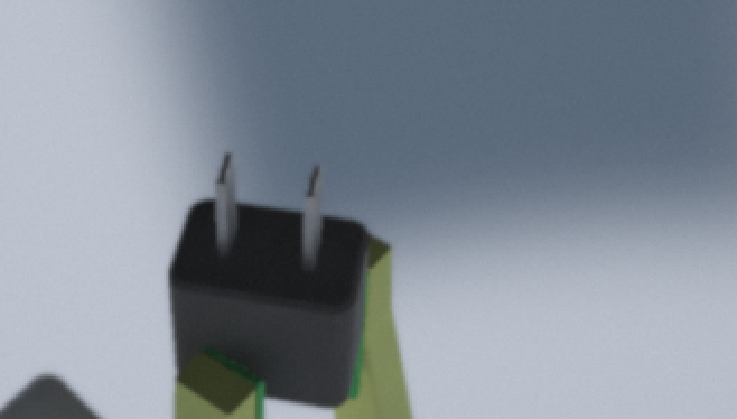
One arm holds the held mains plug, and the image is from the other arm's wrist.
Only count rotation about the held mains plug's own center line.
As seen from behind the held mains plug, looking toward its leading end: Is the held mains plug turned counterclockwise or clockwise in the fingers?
clockwise

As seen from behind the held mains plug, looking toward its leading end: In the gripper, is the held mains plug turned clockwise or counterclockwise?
clockwise

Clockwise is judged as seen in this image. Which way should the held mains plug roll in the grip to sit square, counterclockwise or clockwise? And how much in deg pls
clockwise, 26.2°
